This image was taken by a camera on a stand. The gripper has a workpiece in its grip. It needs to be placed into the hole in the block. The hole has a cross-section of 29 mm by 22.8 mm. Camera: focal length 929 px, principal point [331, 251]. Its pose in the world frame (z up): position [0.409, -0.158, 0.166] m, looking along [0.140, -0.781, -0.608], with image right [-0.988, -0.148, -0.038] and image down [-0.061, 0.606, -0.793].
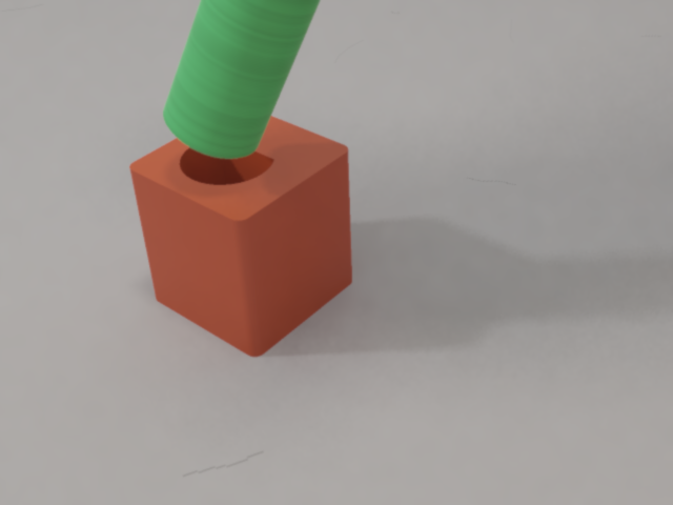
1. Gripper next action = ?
Tilt the workpiece's top 24° left and 5° away from the camera, pivoting on its tip. Shift the workpiece 3.8 mm right and 7.4 mm away from the camera. Then slide it straight in.
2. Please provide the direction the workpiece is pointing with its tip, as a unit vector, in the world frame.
[0.41, 0.04, -0.91]
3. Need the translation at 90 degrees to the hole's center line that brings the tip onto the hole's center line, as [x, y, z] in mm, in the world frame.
[-1.3, -8.2, 0.0]
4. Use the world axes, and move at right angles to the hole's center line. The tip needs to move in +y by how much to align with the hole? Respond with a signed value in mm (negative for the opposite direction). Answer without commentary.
-8.2
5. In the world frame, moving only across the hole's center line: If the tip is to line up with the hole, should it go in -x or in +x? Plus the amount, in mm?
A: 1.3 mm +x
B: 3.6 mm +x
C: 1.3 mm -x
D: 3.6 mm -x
C
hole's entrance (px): [227, 158]
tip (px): [210, 129]
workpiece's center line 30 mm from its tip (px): [244, 40]
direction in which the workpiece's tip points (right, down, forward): [-0.38, 0.72, 0.58]
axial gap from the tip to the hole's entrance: 14.8 mm
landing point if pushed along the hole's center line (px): [216, 173]
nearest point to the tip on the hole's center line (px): [221, 115]
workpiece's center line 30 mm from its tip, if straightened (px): [197, 31]
